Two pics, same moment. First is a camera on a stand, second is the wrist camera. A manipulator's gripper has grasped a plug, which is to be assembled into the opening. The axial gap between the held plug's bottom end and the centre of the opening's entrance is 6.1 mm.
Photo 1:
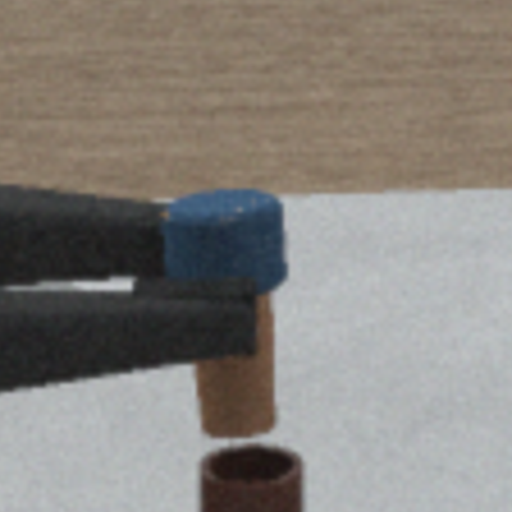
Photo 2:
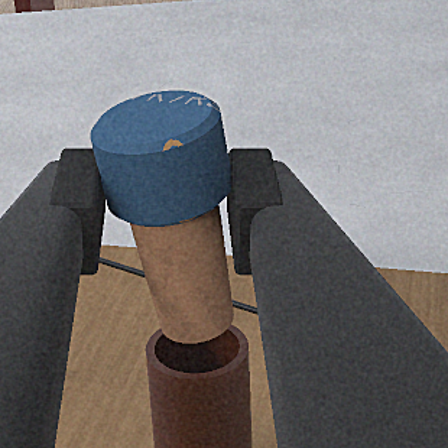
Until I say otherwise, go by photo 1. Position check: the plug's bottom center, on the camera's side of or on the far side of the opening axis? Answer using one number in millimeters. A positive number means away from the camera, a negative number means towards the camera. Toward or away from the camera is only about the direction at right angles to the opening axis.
0
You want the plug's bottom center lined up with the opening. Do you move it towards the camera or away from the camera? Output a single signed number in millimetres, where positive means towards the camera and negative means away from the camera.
0
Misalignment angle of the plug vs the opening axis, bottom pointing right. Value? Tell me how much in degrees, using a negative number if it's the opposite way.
3
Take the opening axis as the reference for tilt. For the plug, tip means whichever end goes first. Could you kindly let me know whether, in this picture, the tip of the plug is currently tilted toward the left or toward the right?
The tip is tilted toward the right.
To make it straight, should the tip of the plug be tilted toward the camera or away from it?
The tip should be tilted 7° away from the camera.
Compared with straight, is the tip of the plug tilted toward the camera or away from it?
The tip is tilted 7° toward the camera.
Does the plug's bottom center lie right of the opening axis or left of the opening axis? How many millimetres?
2 mm left
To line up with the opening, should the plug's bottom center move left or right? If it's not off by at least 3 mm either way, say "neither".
neither
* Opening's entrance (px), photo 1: (250, 465)
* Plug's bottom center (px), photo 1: (238, 428)
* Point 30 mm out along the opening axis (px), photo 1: (245, 274)
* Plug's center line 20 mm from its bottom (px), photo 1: (228, 296)
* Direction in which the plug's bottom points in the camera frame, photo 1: [0.08, 0.92, 0.39]
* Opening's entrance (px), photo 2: (196, 346)
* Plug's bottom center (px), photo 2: (197, 319)
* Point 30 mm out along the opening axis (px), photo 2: (185, 169)
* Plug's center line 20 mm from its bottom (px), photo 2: (172, 204)
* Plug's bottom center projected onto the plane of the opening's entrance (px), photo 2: (199, 353)
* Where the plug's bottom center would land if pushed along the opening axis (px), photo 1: (239, 466)
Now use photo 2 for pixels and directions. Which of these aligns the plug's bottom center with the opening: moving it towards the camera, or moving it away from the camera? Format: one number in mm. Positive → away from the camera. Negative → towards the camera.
2
